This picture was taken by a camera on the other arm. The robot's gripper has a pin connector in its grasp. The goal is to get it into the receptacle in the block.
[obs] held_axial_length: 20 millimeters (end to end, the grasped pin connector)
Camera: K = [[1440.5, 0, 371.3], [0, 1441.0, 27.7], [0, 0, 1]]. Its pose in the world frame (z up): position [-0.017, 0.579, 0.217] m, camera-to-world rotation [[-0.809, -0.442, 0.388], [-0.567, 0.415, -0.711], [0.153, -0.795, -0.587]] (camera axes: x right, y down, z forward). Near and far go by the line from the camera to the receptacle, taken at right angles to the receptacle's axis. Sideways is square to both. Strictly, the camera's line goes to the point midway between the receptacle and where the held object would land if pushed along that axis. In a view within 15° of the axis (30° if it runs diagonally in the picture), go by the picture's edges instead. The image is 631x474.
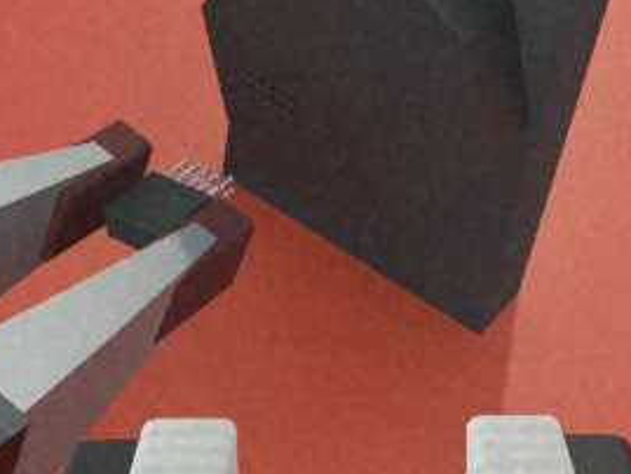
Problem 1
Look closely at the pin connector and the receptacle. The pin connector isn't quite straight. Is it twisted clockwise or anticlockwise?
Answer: anticlockwise
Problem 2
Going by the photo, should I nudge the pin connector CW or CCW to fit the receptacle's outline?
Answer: Nudge it 12° CW.
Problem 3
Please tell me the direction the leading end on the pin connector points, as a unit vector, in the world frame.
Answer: [0.00, -1.00, 0.04]
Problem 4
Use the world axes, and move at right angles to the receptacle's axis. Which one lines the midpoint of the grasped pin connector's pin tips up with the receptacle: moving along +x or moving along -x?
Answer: +x
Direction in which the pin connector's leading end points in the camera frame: [0.57, -0.45, 0.69]
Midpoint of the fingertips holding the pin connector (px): (175, 201)
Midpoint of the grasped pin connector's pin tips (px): (210, 175)
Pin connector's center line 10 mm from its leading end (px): (172, 205)
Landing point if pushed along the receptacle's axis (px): (286, 117)
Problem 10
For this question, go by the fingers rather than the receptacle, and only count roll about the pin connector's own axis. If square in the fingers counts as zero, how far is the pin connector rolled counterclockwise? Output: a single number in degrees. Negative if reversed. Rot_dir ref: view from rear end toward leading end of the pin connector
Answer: 20
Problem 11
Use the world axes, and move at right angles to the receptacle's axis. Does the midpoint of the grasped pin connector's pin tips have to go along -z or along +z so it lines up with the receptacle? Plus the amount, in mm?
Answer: +z, 3.1 mm
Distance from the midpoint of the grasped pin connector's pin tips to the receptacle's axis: 5.3 mm
